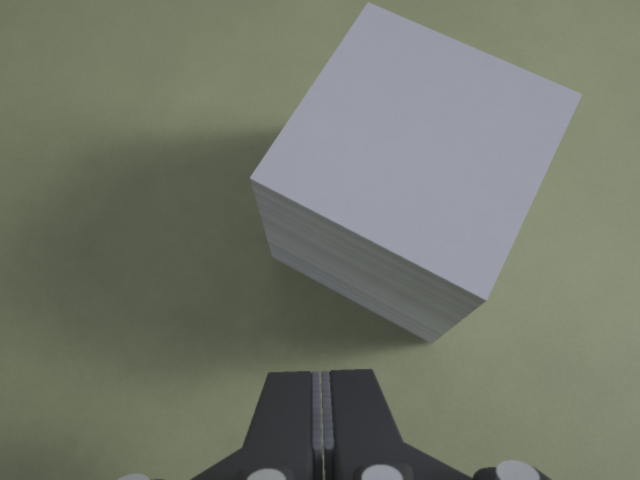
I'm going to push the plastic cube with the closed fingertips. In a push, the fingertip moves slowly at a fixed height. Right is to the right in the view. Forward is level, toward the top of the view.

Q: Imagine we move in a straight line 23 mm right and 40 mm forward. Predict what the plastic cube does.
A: It slides, and turns counterclockwise by about 30° (seen from above).

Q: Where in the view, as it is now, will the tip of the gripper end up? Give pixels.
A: (437, 211)

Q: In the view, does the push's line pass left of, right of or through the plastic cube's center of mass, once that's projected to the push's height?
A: Right of it
